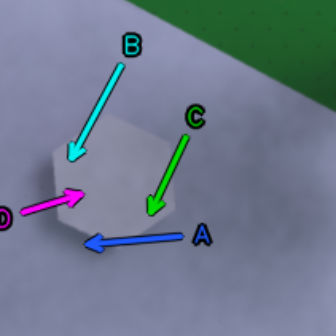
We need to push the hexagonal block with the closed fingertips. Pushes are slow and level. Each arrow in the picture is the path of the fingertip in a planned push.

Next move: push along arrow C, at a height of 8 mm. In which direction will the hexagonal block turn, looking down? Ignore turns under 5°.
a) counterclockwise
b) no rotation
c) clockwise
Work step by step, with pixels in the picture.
The push goes from (185, 137) to (150, 212).
In the picture, it goes mostly down.
The center of mass is at (113, 182).
The push's line passes right of the center of mass.
Pushing down, right of the center of mass, turns it clockwise.
Answer: c
